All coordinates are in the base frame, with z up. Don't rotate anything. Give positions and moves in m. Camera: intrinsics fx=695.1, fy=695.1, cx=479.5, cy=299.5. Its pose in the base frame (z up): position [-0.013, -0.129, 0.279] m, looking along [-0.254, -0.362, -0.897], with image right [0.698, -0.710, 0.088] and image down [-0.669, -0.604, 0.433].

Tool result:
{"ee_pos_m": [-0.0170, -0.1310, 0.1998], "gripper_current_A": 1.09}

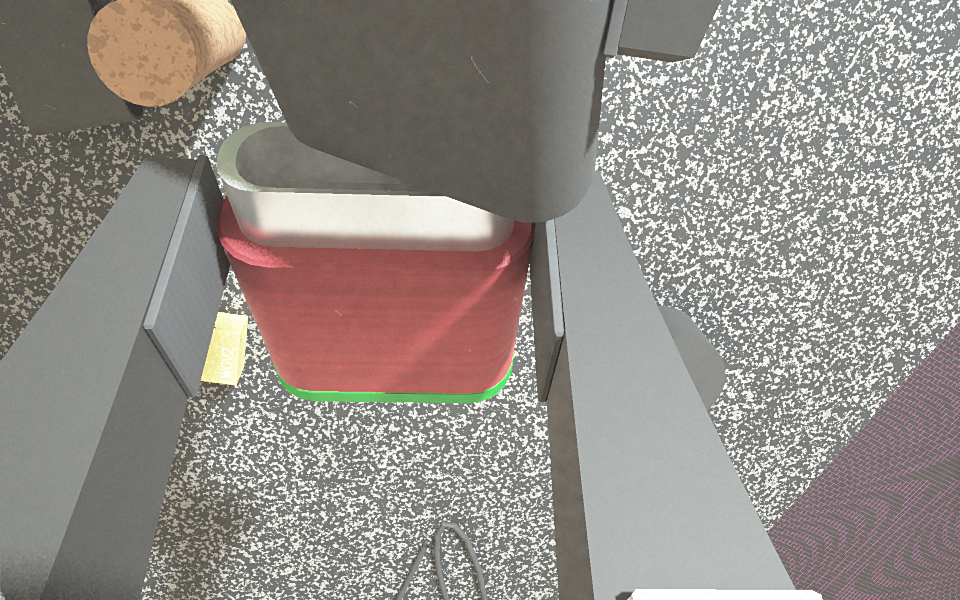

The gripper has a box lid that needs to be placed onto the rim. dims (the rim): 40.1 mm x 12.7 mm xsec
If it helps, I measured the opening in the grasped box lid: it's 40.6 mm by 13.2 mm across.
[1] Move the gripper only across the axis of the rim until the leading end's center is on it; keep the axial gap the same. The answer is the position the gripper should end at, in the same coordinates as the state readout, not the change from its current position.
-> [-0.0229, -0.1251, 0.1999]
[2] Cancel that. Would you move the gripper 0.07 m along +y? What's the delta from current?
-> [0.0000, 0.0700, 0.0000]
